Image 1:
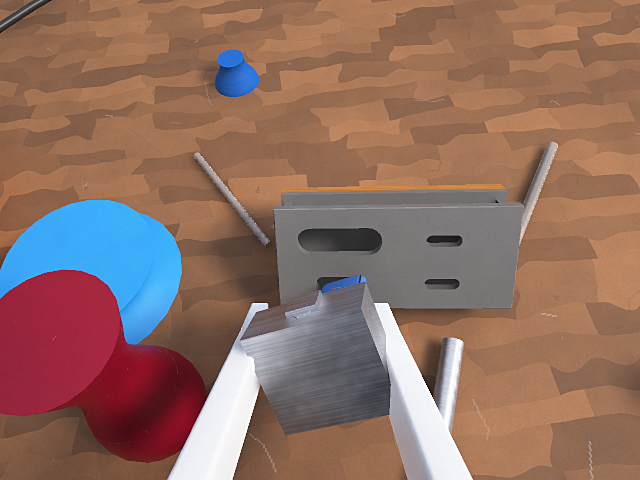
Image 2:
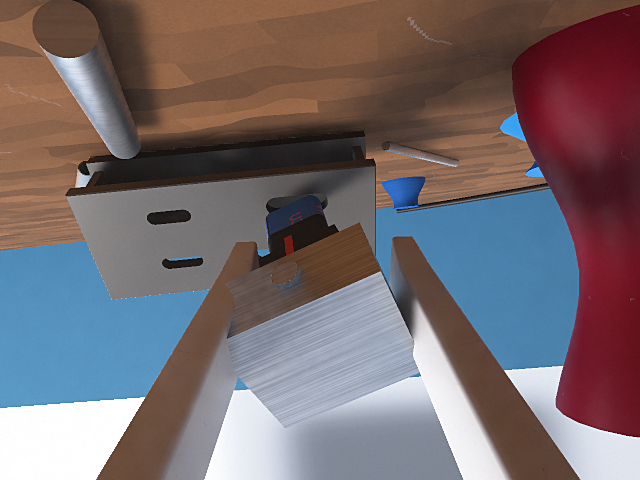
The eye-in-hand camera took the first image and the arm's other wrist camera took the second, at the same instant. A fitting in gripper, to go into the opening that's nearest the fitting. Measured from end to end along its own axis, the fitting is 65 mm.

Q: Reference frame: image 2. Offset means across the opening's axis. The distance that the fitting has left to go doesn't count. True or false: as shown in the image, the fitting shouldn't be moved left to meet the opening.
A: True
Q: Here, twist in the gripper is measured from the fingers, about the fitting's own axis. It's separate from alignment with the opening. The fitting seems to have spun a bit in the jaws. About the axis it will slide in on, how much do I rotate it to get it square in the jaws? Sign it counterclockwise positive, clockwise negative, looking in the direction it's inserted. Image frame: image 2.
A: -21°
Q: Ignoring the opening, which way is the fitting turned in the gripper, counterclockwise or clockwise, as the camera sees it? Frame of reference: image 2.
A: It's turned counterclockwise in the gripper.
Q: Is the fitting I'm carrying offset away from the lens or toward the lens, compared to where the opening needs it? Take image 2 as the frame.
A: It's offset away from the lens.
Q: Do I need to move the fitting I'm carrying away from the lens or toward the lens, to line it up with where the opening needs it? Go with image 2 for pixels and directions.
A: I need to move it toward the lens.
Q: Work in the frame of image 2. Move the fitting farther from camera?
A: No
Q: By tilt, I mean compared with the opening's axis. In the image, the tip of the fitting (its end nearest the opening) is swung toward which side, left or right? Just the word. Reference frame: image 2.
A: left
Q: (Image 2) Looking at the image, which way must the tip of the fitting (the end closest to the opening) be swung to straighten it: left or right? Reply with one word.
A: right
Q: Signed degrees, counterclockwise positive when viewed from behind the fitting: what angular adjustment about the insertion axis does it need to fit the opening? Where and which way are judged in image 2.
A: -19
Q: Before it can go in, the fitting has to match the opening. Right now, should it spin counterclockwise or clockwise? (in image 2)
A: clockwise
